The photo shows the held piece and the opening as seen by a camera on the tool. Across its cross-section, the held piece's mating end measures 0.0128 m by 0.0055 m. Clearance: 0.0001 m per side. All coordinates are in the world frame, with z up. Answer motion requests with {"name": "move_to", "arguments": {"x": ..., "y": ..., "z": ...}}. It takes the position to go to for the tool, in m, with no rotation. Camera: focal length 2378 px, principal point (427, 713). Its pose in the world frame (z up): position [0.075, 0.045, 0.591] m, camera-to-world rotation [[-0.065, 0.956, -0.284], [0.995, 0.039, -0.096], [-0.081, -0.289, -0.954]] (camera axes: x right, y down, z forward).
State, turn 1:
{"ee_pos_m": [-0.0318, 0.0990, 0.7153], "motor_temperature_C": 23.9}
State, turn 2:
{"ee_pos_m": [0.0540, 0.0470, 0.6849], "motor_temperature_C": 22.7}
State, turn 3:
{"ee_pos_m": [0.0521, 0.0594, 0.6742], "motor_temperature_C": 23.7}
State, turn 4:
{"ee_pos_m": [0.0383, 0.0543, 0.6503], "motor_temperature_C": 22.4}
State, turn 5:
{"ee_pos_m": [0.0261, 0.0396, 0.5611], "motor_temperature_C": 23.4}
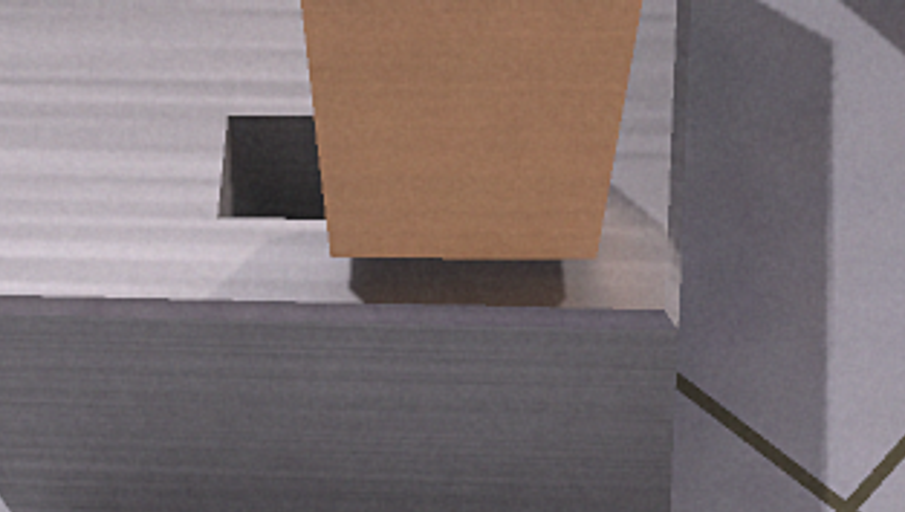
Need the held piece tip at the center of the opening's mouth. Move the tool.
{"name": "move_to", "arguments": {"x": 0.0231, "y": 0.0337, "z": 0.5593}}
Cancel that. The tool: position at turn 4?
[0.0383, 0.0543, 0.6503]
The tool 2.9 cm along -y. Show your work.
Now at [0.0261, 0.0396, 0.5611]
Move by [0.0000, -0.0290, 0.0000]
x: 0.0261 + 0.0000 = 0.0261
y: 0.0396 - 0.0290 = 0.0106
z: 0.5611 + 0.0000 = 0.5611
Final answer: {"name": "move_to", "arguments": {"x": 0.0261, "y": 0.0106, "z": 0.5611}}
